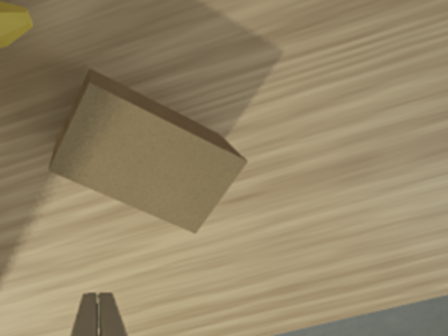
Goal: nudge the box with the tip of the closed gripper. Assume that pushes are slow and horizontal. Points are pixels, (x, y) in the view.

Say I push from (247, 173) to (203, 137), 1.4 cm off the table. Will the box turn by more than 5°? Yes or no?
Yes
